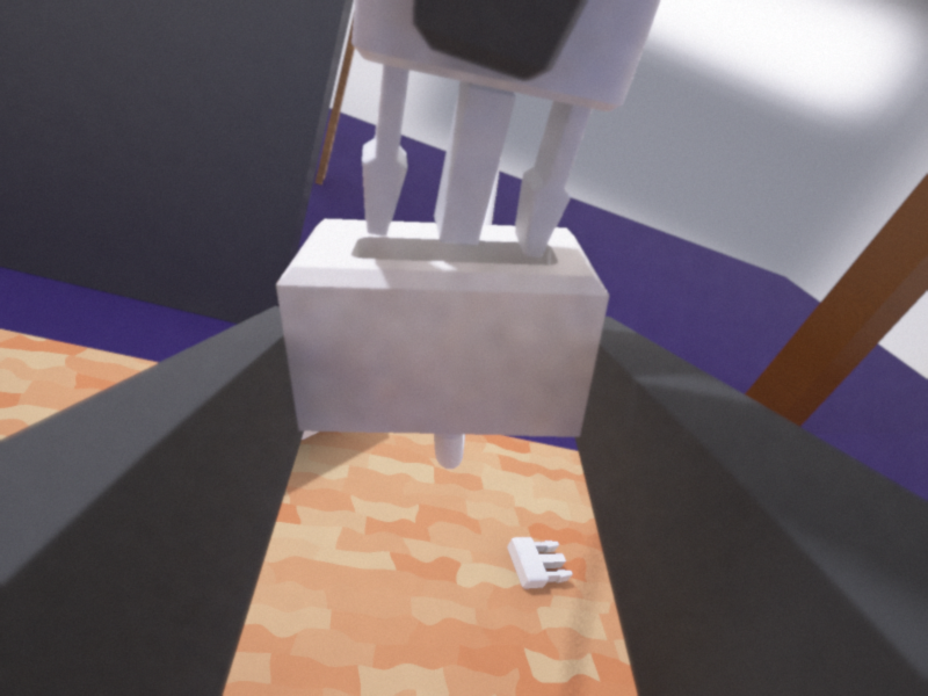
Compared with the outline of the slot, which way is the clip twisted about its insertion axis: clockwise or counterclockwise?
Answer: It's twisted counterclockwise.
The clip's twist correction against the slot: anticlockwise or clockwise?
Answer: The twist correction is clockwise.
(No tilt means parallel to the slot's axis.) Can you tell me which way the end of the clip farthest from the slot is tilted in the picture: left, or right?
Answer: Right
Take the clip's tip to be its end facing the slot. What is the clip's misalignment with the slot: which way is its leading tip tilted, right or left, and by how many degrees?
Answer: Left, 10 degrees
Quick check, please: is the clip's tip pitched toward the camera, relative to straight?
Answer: No
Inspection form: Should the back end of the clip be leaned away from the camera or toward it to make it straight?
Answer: The back end should be leaned 6° away from the camera.
